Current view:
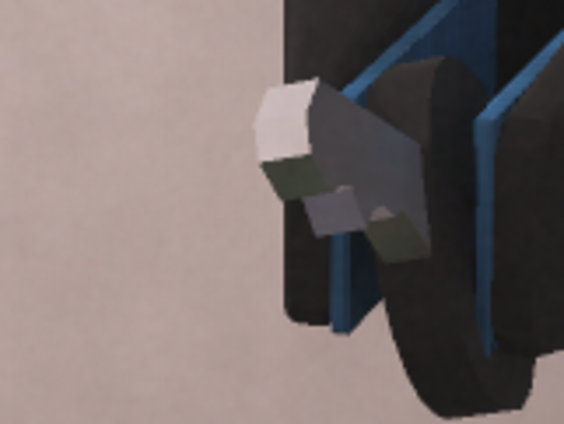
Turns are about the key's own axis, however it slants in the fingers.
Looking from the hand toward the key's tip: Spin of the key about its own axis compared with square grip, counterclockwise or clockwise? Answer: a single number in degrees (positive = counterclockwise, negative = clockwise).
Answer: -17

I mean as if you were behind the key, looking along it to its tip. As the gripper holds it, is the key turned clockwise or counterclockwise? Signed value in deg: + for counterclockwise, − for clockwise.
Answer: -17

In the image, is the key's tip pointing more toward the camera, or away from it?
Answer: Toward

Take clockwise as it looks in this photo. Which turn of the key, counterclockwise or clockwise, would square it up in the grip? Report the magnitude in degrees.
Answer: 17° clockwise
